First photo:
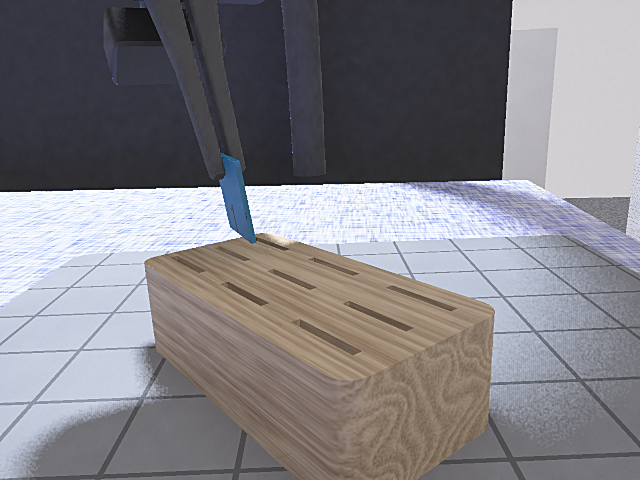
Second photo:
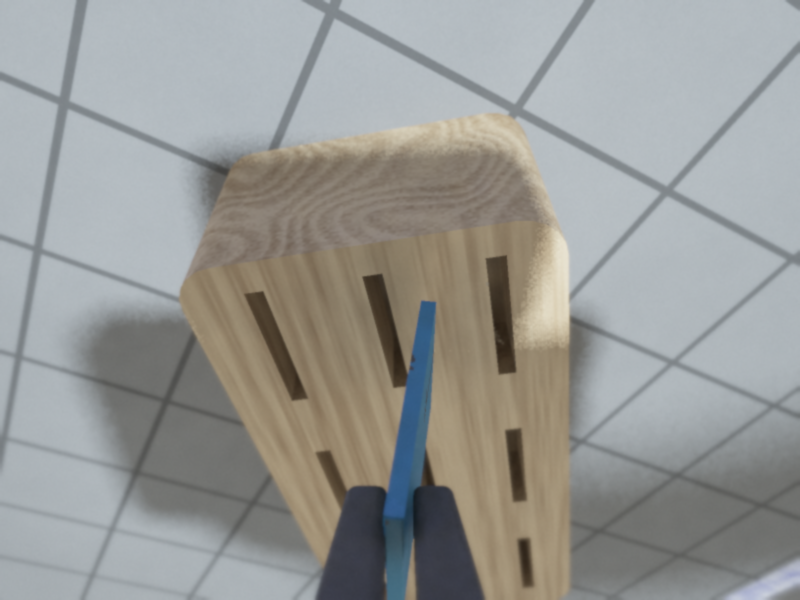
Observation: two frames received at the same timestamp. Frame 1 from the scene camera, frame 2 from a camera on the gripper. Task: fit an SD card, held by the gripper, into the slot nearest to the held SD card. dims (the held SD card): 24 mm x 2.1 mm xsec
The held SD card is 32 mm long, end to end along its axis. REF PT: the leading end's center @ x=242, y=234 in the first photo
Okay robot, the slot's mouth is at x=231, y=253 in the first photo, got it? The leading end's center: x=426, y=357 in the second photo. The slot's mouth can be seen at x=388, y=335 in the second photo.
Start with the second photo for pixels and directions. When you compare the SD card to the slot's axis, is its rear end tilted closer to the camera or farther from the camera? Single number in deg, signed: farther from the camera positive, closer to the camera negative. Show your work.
If it were straight, the SD card would be seen about 46° from end-on
It's seen about 49° from end-on
Its rear end leans 49 - 46 = 3° farther from the camera, so its leading end points closer to the camera
So: +3
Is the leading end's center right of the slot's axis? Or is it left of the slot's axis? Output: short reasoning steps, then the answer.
Leading end at x=426, y=357, slot at x=388, y=335
Gap along the axis ≈ 6.3 mm
Pushed straight in, it lands at x=425, y=329
Its miss has a component of 36.9 px right
Scale that way ≈ 6.28 px/mm
Offset = 36.9 / 6.28 = 5.9 mm
So: Right
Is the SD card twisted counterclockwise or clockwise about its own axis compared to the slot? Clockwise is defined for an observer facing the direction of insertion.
Clockwise
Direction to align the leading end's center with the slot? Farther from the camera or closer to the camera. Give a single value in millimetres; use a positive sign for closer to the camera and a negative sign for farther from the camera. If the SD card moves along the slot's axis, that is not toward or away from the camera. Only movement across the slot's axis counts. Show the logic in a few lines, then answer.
The second photo: leading end at x=426, y=357, slot at x=388, y=335
The first photo: leading end at x=242, y=234, slot at x=231, y=253
Let g be the gap along the axis, d the offset away from the second photo's camera, and s the offset to the right in the second photo
s ≈ 5.9 mm
In the second photo it looks 3.3 mm out along the axis: 0.69 g + 0.72 d - 0.03 s = 3.3
In the first photo it looks 6.9 mm out along the axis: 0.96 g - 0.27 d + 0.09 s = 6.9
Solving: g = 6.3 mm, d = -1.2 mm
So: -1.2
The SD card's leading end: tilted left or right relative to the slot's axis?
Right
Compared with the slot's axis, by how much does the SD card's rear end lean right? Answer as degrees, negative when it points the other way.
-9
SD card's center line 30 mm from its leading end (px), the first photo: x=226, y=161
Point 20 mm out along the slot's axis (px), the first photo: x=226, y=203
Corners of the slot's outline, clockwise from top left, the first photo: x=212, y=247, x=219, y=246, x=251, y=259, x=244, y=261
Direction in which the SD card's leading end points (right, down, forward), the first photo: [0.14, 0.91, 0.39]
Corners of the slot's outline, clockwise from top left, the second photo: x=362, y=276, x=382, y=273, x=410, y=386, x=393, y=388
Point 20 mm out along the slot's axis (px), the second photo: x=387, y=437
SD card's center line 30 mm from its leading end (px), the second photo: x=397, y=551
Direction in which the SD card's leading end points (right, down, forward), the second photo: [0.15, -0.68, 0.72]
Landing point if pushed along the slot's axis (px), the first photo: x=243, y=249
